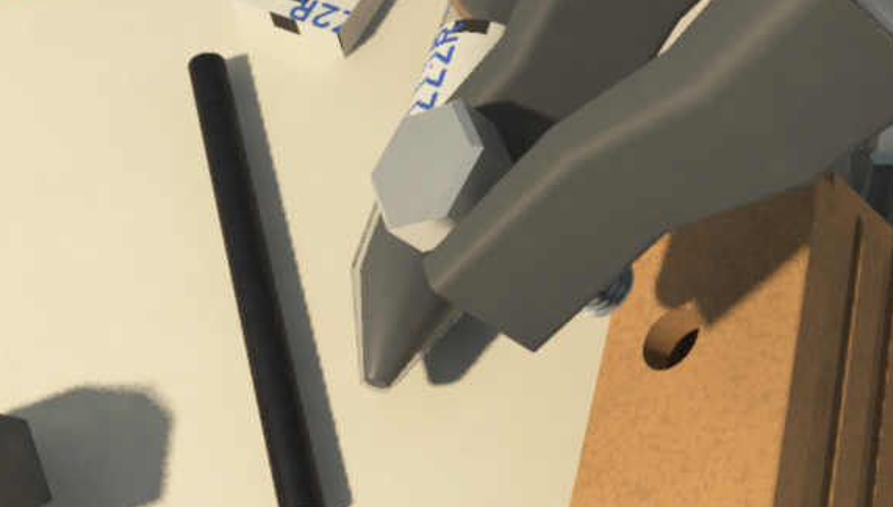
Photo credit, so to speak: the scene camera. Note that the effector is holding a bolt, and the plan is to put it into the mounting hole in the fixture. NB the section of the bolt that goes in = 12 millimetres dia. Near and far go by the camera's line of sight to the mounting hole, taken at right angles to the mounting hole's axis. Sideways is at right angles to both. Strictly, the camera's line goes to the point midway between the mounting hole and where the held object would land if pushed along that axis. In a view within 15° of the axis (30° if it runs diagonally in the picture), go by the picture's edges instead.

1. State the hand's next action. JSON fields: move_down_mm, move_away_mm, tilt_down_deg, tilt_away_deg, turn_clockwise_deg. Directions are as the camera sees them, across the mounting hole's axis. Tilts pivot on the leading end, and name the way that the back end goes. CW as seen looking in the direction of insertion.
{"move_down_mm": 0.5, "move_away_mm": 0.6, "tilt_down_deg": -2, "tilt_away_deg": 11, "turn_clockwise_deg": 0}
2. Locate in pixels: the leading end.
(605,286)
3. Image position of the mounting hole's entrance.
(670,339)
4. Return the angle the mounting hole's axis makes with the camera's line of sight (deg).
49
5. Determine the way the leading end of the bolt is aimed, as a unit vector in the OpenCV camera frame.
[0.59, 0.37, 0.72]
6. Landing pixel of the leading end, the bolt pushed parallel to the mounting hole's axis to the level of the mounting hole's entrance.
(673,337)
